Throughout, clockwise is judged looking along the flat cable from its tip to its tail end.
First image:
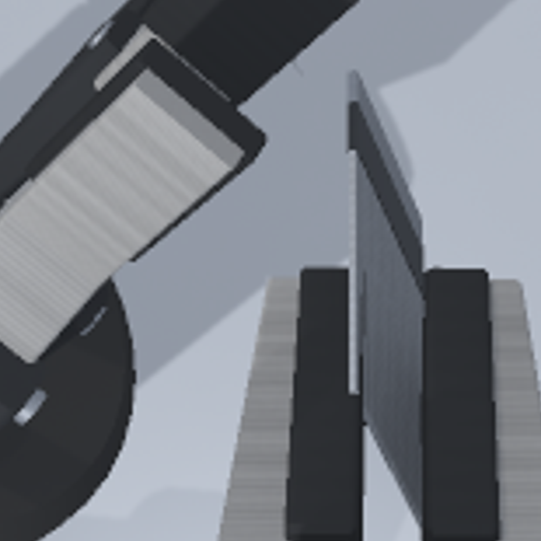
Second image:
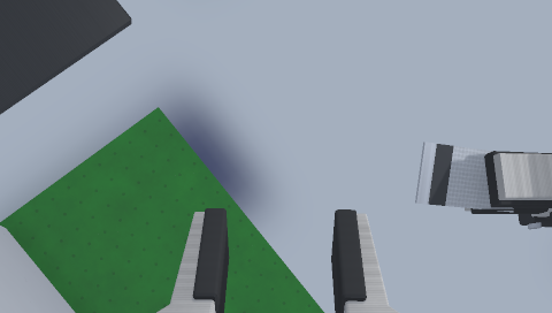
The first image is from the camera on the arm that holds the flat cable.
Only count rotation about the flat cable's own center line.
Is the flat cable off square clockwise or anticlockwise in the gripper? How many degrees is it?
19° clockwise
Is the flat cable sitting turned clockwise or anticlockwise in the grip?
clockwise
